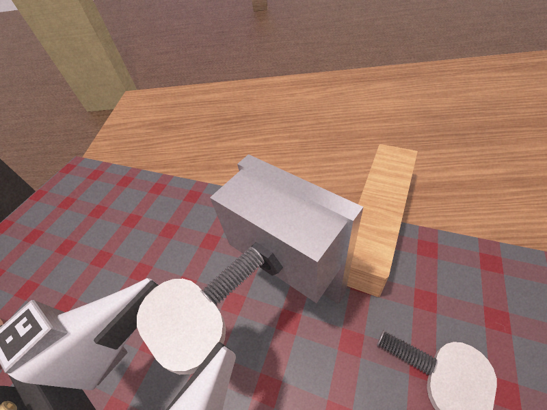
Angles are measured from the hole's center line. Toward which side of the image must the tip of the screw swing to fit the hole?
Left
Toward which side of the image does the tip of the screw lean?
Right
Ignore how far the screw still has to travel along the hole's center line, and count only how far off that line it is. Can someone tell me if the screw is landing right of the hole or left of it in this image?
It's landing left of it.
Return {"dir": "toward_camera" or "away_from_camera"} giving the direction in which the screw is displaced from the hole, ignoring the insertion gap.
{"dir": "toward_camera"}
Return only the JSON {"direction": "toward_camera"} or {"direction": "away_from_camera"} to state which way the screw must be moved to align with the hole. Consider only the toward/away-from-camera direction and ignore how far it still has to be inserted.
{"direction": "away_from_camera"}
